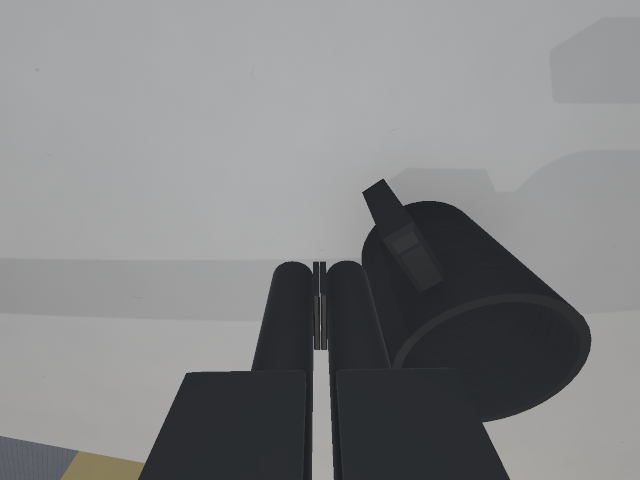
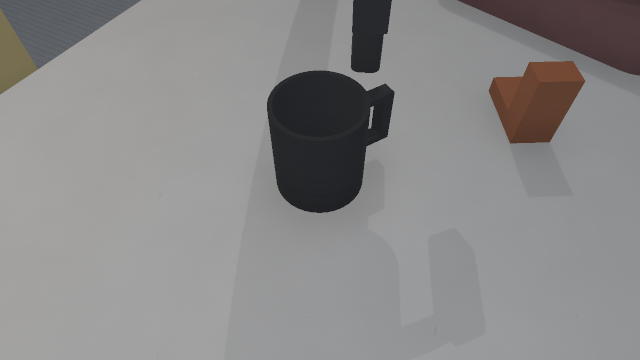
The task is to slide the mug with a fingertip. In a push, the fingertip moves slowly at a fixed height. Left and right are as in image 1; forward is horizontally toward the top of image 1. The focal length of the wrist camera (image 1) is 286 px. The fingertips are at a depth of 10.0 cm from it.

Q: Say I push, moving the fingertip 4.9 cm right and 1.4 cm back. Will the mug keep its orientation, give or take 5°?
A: No

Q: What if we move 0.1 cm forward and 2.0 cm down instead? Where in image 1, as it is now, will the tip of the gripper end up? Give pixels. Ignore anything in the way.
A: [319, 255]

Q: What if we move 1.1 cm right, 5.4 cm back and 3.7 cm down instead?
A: [338, 323]
